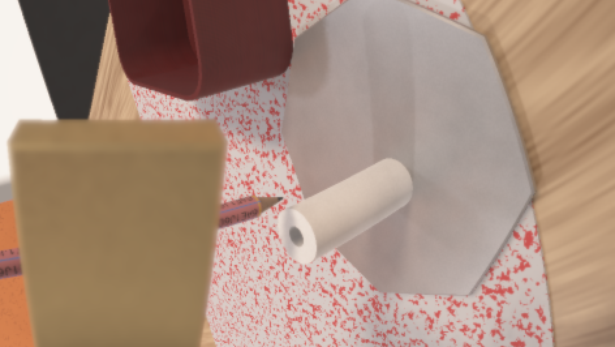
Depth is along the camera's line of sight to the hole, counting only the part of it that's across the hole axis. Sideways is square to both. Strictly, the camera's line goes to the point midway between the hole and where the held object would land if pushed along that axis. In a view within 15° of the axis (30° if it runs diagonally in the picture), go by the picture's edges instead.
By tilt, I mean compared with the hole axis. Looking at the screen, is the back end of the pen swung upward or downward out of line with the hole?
upward
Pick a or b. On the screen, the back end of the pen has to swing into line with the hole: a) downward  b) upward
a
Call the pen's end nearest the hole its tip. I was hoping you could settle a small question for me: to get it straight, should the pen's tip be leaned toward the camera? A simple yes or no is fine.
Yes
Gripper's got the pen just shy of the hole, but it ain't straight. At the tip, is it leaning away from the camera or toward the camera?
Away
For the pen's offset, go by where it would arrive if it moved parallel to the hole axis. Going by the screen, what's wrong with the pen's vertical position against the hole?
It's high
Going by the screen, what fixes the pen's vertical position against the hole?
Bring it lower
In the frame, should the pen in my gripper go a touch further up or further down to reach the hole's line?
down
